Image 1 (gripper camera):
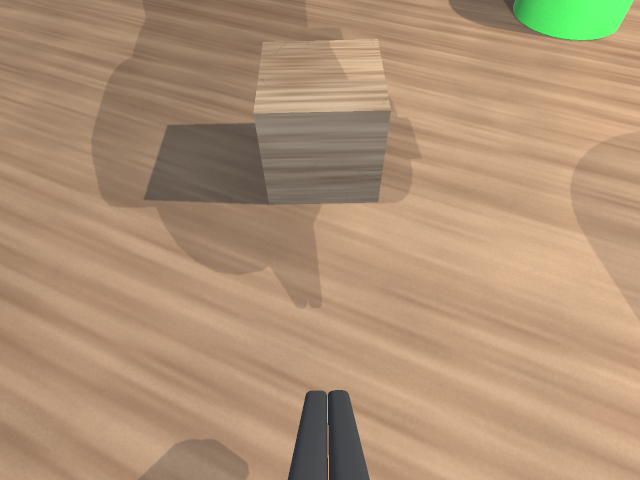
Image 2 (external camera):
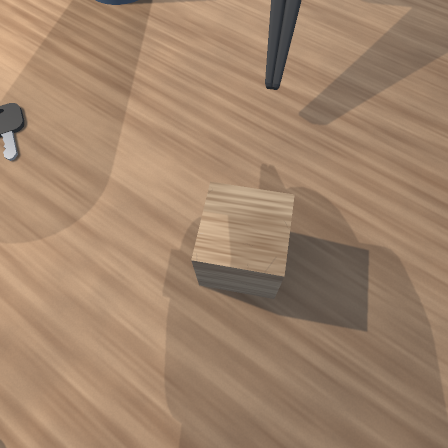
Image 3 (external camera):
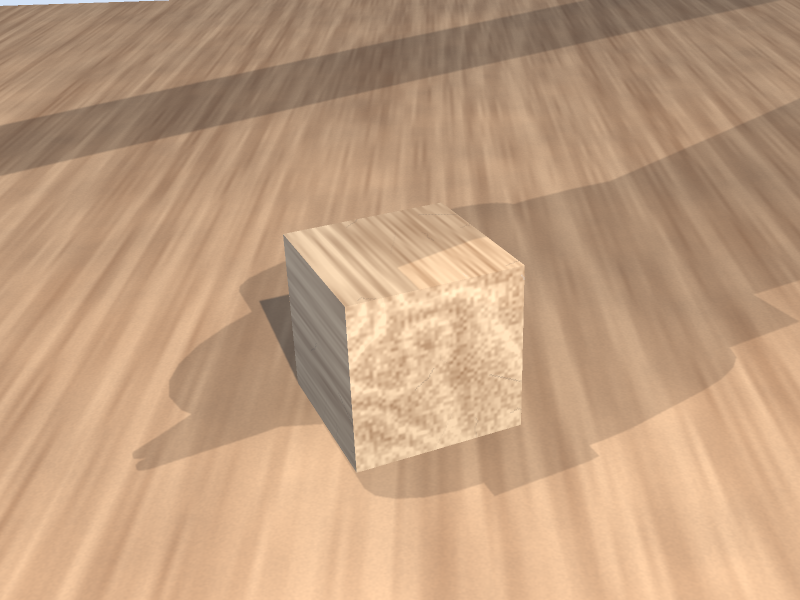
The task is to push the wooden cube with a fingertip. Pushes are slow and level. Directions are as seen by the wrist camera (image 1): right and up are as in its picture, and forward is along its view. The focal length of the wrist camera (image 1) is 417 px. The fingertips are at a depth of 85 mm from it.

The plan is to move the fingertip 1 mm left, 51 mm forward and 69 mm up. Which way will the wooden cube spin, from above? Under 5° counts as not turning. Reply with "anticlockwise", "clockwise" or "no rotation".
no rotation
